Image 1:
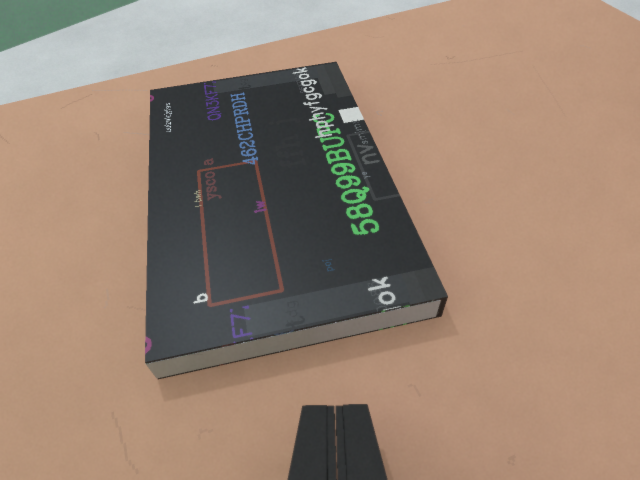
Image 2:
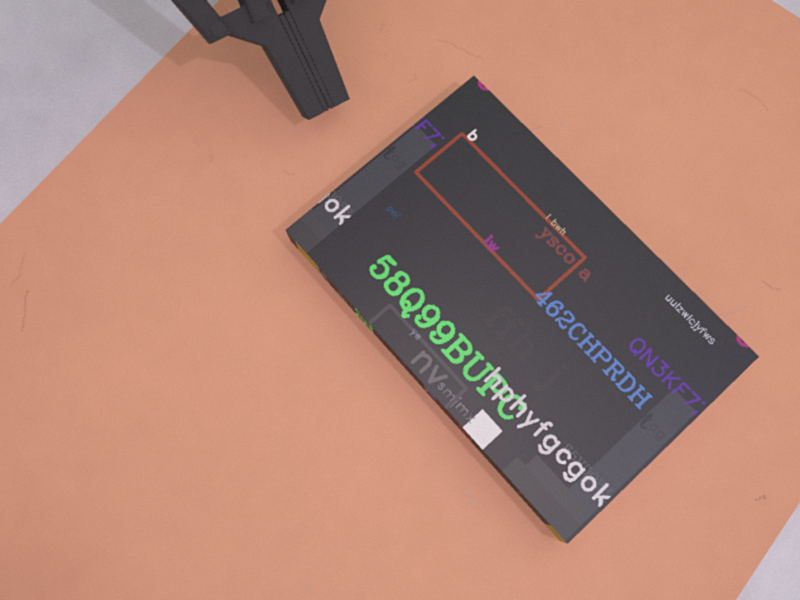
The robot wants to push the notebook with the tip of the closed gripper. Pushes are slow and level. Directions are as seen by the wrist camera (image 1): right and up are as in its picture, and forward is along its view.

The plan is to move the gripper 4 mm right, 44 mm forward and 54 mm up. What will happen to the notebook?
It slides, and turns counterclockwise by about 10° (seen from above).

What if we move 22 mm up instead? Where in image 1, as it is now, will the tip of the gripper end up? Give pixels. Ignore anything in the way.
(335, 342)

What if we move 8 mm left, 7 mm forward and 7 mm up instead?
(304, 393)
